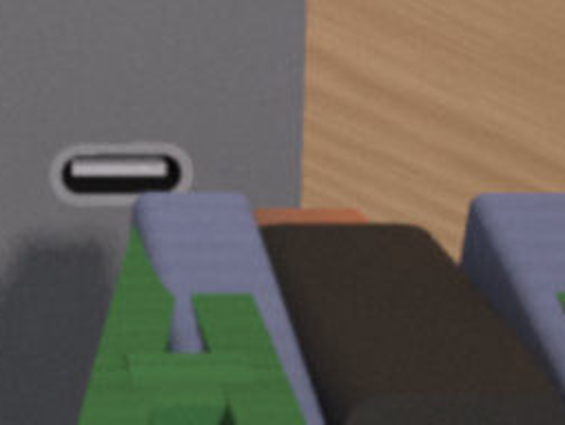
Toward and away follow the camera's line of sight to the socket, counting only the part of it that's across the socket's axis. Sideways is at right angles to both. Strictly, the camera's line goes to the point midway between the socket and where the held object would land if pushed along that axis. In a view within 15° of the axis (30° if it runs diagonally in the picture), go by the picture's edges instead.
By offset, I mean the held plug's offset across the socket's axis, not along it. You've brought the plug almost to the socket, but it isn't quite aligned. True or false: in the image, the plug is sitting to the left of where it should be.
False

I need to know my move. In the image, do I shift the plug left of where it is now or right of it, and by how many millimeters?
Left of it, 9 mm

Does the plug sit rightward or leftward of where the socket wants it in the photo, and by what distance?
Rightward, 9 mm
